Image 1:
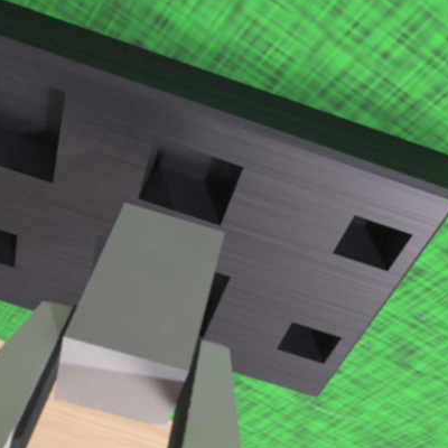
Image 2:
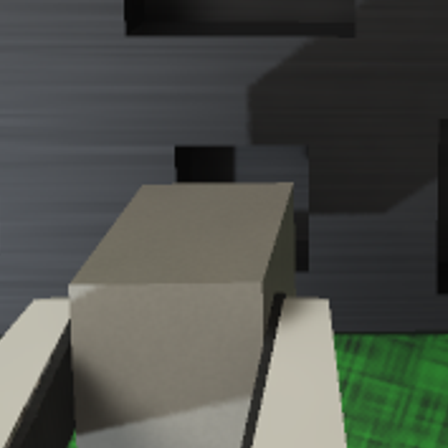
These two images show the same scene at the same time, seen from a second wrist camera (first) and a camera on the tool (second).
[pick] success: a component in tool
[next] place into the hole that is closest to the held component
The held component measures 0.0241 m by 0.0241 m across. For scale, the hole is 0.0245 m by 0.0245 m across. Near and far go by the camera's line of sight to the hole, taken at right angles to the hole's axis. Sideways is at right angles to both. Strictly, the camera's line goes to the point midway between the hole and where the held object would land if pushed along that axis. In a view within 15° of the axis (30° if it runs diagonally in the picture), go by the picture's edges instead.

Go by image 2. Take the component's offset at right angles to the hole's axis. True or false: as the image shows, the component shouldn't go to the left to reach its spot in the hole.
True
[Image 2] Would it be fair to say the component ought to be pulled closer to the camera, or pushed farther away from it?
pushed
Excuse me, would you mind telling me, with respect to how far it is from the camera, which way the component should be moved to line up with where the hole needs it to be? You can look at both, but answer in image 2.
Farther from the camera
